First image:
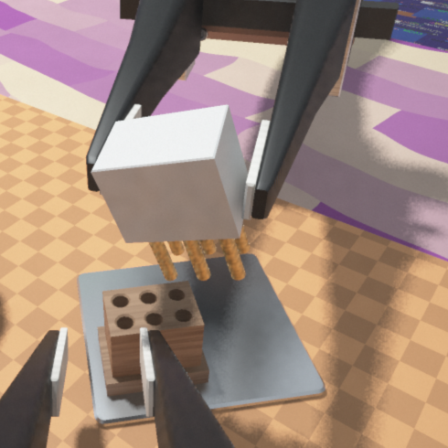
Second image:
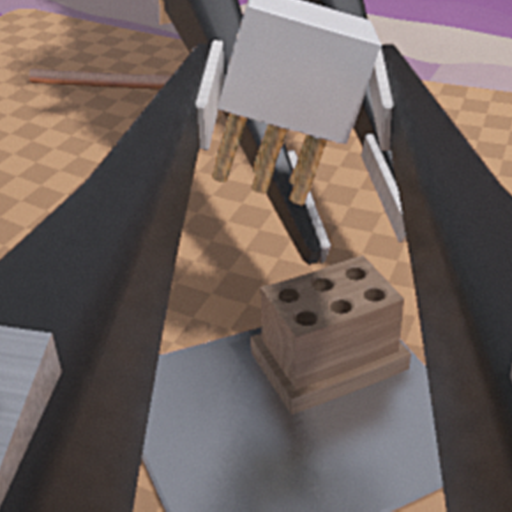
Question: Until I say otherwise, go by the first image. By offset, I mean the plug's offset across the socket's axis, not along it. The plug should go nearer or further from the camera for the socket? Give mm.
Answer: Further, 9 mm.

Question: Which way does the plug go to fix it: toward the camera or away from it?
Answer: Away from the camera, 9 mm.

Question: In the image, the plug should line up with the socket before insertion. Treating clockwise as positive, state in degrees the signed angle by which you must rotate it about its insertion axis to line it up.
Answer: -26°

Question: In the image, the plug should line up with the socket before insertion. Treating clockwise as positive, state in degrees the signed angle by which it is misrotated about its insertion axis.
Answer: +26°

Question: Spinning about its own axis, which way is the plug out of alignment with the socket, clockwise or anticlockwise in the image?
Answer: It's out clockwise.

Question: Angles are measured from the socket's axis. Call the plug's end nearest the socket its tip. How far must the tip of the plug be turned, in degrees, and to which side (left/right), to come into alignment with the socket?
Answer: 18 degrees, left

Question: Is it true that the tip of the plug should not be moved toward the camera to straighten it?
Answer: No

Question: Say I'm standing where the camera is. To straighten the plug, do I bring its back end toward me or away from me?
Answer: Away

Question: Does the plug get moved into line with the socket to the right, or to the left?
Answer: left
